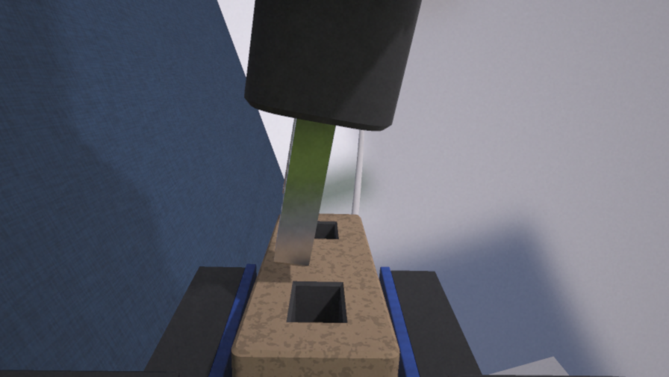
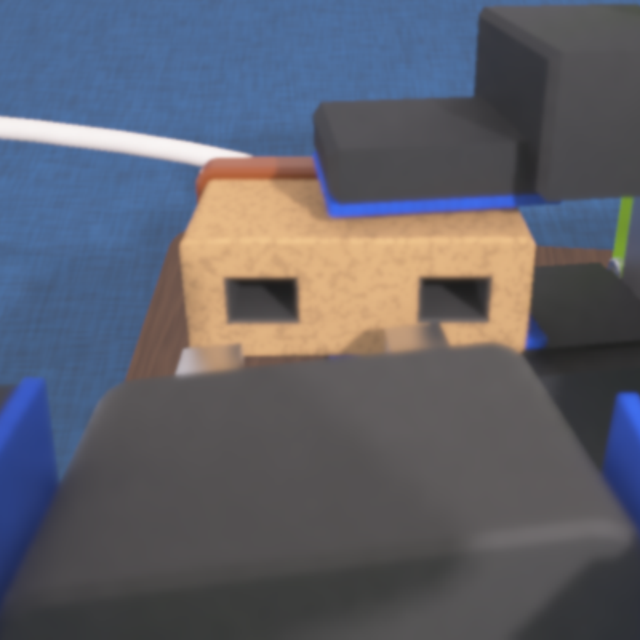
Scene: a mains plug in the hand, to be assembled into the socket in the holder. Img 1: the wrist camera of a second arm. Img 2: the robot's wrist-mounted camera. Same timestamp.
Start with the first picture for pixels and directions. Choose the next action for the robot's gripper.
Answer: Swing the mains plug's rear end 9° left and 5° farther from the camera, pivoting on its tip. Turn it 4° clockwise, as seen from its rear end. Shift the mains plug 3.8 mm right and 5.0 mm closer to the camera. Then guide it straight in.
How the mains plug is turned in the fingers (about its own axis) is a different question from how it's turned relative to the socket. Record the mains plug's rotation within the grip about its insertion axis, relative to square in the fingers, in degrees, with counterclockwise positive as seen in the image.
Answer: +7°
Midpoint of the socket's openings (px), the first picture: [318, 257]
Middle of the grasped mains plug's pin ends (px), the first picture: [293, 216]
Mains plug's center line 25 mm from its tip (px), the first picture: [323, 38]
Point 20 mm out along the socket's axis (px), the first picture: [322, 110]
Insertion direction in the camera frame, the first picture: [-0.04, 0.97, 0.25]
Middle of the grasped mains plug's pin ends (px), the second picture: [314, 350]
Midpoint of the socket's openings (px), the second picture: [358, 300]
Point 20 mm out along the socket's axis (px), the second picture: [359, 407]
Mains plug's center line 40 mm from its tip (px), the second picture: [332, 603]
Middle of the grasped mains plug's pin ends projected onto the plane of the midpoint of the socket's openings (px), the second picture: [316, 330]
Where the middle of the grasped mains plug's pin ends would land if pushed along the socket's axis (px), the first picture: [292, 243]
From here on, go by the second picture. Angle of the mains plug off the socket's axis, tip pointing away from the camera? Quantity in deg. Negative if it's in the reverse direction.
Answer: 9
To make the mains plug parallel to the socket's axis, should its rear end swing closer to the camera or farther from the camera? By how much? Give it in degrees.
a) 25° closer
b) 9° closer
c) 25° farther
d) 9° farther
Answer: d
